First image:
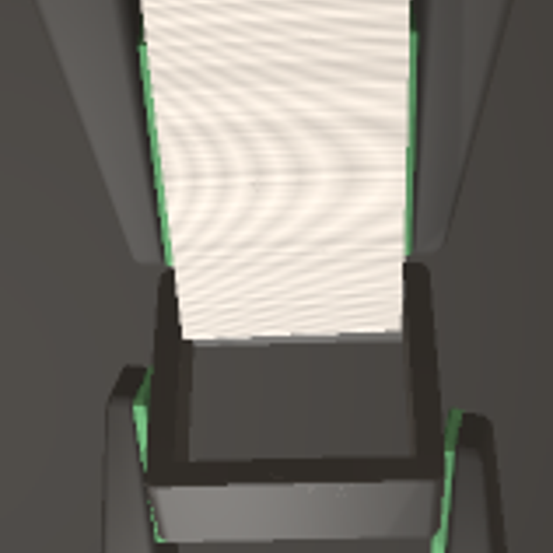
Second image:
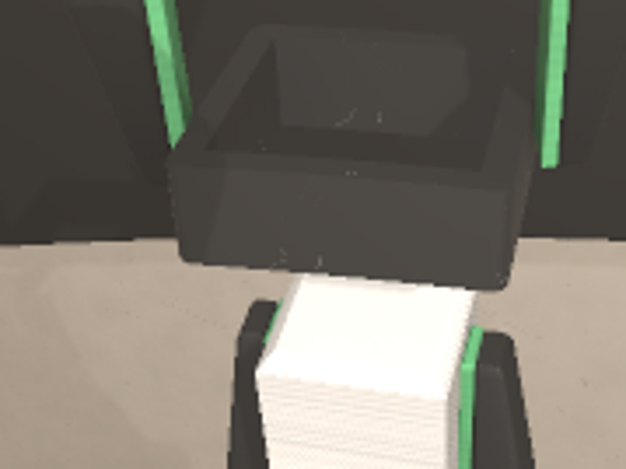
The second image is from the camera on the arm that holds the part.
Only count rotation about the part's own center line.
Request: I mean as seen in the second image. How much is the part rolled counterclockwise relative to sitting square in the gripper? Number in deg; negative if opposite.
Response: -13
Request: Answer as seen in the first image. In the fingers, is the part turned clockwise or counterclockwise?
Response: counterclockwise
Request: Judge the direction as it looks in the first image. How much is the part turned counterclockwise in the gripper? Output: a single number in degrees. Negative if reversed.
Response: +13
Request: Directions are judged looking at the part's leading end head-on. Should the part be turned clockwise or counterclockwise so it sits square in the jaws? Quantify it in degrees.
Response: clockwise, 13°
